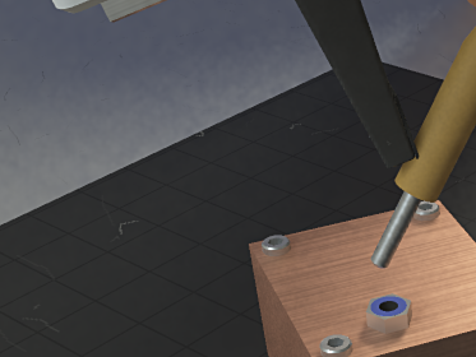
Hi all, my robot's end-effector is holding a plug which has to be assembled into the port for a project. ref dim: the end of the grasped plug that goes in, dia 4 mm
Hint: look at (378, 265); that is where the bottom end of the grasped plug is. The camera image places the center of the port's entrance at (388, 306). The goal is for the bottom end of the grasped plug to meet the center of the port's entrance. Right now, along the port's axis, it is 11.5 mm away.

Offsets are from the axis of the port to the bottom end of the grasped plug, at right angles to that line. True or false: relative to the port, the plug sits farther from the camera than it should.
False
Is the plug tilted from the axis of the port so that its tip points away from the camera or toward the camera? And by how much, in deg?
7.7° toward
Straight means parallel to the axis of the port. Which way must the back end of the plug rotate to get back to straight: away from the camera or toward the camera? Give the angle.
Toward the camera, 7.7°
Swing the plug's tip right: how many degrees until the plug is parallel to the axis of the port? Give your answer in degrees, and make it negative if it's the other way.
30.3
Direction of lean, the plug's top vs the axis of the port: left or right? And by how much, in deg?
30.3° right
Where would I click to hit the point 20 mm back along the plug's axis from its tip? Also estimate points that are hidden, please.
(420, 181)
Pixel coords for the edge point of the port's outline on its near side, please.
(389, 311)
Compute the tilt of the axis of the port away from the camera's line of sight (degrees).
57.4
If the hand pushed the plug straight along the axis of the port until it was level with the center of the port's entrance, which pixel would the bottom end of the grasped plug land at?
(382, 311)
